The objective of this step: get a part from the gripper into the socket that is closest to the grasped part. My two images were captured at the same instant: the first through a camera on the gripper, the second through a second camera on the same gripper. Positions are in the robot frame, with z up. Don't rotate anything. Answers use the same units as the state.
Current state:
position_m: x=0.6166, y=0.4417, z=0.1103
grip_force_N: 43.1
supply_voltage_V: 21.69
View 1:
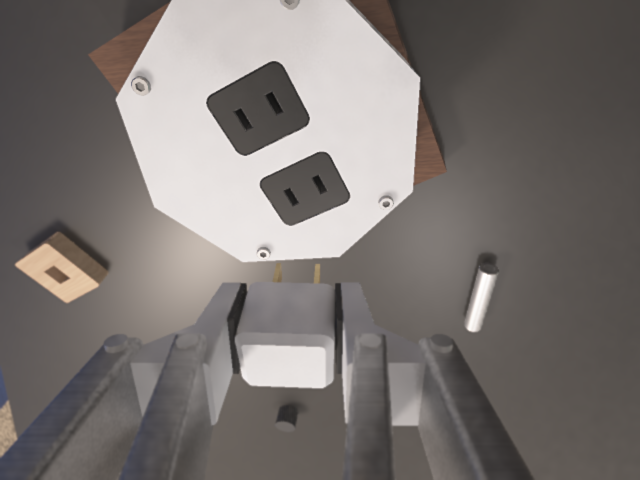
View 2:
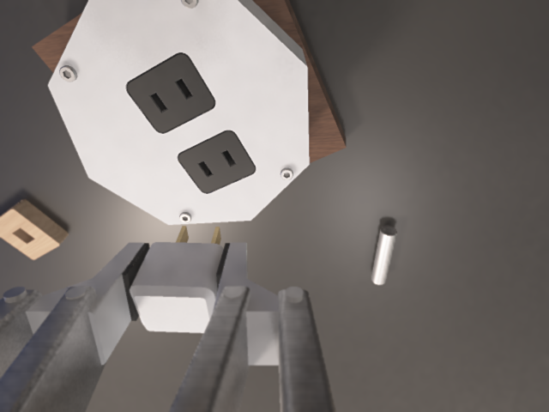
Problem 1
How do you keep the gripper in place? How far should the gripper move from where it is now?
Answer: x=0.0000, y=0.0000, z=0.0000
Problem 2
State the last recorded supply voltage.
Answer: 21.69 V
